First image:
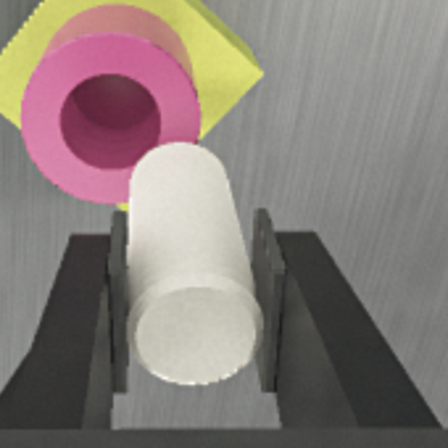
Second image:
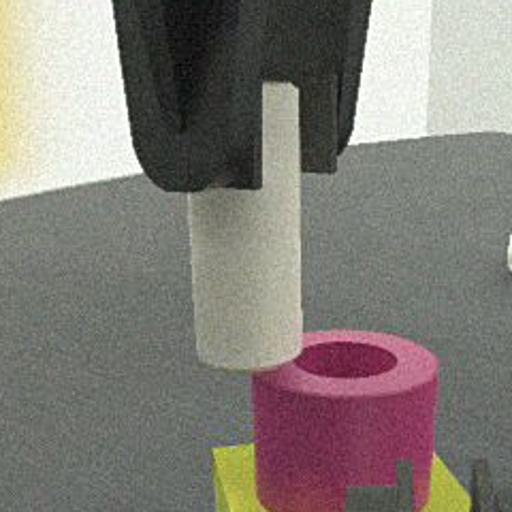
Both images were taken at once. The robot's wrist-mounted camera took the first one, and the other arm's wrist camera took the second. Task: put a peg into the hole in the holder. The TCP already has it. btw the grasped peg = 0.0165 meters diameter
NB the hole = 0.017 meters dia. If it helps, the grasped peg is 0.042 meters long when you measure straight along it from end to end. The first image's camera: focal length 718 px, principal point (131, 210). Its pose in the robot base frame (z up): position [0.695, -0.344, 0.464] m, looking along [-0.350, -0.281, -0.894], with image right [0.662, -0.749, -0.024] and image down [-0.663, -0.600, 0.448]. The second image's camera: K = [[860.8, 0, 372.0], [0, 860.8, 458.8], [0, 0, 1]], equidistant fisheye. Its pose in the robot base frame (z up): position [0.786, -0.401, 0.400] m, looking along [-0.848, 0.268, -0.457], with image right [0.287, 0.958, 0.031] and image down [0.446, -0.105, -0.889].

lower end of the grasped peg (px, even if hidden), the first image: (178, 185)
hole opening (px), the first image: (110, 123)
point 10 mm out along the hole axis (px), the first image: (107, 145)
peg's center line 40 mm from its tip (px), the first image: (194, 326)
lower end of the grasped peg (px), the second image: (249, 356)
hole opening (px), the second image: (345, 359)
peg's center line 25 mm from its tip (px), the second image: (243, 198)
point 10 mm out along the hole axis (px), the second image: (346, 299)
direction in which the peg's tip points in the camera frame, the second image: [-0.01, 0.89, 0.46]
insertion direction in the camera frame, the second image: [-0.03, 0.89, 0.46]
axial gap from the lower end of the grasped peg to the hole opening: 1.8 mm
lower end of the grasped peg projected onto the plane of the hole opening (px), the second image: (250, 366)
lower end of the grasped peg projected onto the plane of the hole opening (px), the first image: (178, 180)

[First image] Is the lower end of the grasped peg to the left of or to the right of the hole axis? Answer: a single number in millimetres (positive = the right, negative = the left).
+11.7

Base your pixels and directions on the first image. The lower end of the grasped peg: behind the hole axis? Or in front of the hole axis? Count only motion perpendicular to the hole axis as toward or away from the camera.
behind

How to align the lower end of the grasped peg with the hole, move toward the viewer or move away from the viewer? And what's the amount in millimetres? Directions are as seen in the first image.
toward, 10.2 mm
